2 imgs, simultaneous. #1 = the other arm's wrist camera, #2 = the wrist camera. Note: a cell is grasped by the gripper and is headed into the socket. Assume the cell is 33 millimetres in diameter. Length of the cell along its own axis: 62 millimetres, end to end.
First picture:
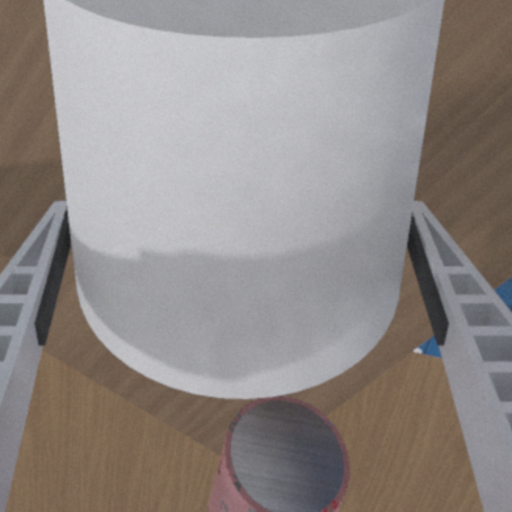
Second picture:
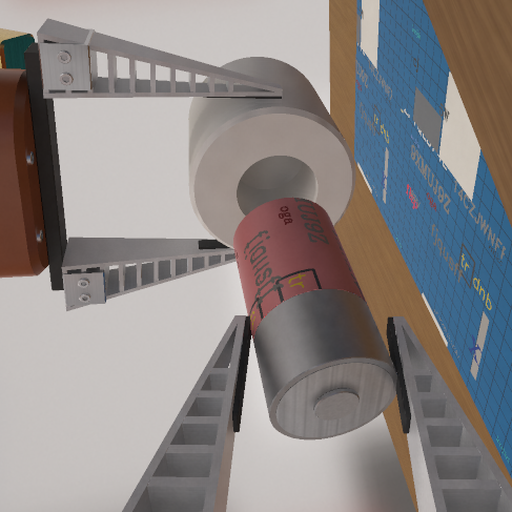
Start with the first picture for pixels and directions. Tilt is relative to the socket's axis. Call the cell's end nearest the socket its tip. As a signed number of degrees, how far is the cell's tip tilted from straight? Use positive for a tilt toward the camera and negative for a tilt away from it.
+3.9°
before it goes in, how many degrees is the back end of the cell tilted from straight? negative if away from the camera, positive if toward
-3.9°
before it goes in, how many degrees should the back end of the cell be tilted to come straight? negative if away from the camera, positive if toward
+3.9°
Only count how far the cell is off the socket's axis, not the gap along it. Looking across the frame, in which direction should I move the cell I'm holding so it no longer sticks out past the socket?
To the left.
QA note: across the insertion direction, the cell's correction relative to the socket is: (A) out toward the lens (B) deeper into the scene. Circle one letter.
B
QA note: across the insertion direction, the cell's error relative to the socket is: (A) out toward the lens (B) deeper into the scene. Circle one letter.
A
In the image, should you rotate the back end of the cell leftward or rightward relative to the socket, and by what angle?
Rightward, 8.3°
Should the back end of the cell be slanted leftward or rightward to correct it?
It should be slanted rightward.
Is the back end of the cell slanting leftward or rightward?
It slants leftward.
